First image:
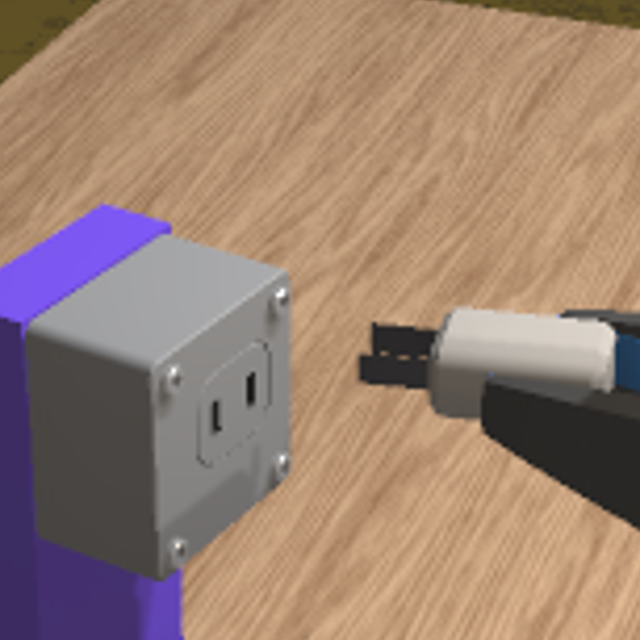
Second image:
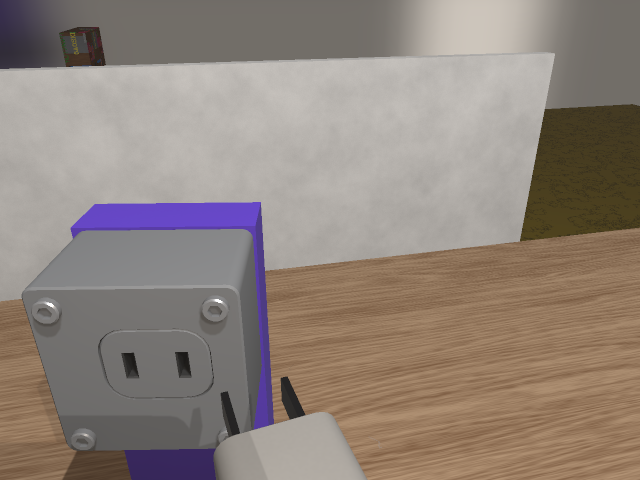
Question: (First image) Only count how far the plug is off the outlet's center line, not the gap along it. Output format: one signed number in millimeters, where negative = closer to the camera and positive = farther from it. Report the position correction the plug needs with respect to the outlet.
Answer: -18.3

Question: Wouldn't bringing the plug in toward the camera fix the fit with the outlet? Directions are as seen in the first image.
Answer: Yes

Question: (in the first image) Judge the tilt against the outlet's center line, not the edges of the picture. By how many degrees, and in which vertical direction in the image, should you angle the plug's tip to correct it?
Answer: 11° up

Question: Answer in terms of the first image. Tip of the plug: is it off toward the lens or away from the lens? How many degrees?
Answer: Toward the lens, 16°

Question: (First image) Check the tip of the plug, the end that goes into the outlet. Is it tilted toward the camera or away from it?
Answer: Toward the camera

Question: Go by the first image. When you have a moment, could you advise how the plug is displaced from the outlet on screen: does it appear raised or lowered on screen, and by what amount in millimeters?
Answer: Raised, 18.1 mm

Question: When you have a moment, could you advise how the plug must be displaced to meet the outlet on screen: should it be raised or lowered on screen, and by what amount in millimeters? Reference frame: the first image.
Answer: Lowered, 18.1 mm
